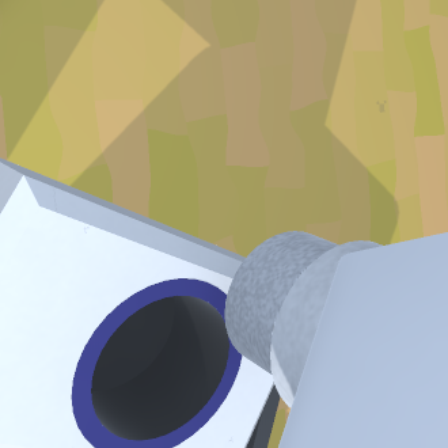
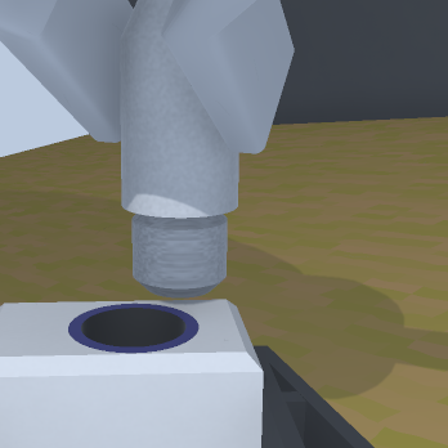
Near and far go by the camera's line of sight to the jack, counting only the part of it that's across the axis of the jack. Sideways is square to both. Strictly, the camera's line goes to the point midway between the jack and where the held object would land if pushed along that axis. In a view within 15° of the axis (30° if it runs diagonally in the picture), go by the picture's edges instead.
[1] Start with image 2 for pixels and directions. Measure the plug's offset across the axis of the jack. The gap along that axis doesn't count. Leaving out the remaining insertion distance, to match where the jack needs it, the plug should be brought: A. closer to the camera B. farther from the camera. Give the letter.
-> A
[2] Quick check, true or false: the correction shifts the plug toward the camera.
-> True
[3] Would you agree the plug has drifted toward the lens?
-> No
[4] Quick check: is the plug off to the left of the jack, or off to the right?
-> It's off to the right.
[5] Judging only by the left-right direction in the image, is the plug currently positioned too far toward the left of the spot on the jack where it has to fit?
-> No
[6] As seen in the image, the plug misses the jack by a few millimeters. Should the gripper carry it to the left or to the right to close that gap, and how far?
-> To the left, 7.2 mm
